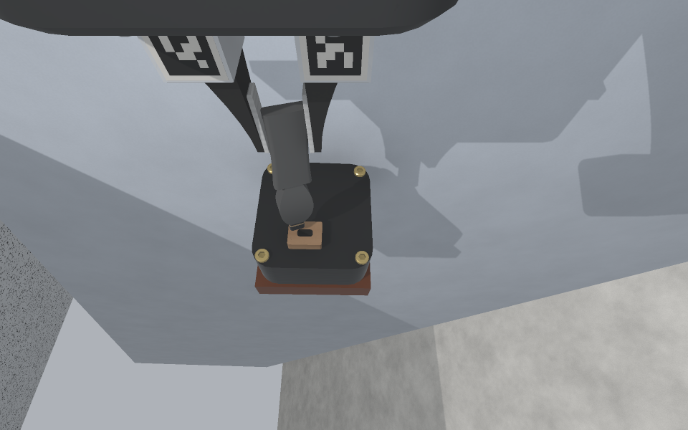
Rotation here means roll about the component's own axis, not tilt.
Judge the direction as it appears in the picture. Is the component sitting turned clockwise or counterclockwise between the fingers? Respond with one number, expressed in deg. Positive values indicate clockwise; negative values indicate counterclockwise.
-21.1
